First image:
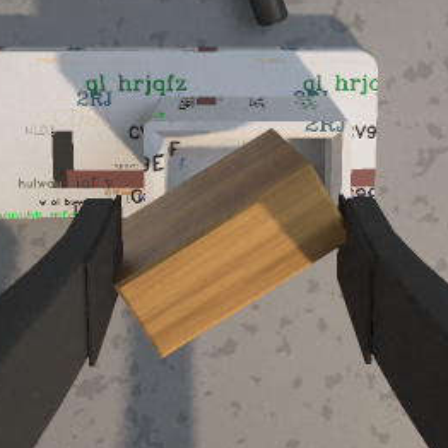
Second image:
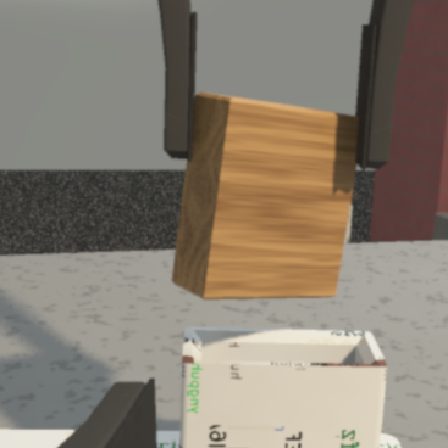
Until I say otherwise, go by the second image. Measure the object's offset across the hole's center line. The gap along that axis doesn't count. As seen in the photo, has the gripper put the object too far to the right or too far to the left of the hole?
It has put it too far to the left.

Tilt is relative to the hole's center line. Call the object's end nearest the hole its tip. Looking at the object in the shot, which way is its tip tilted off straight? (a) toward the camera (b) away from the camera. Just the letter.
a

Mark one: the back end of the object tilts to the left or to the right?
right

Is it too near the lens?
Yes

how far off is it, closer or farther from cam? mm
closer, 2.3 mm

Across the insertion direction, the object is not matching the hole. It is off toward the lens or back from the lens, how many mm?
Toward the lens, 2.3 mm.
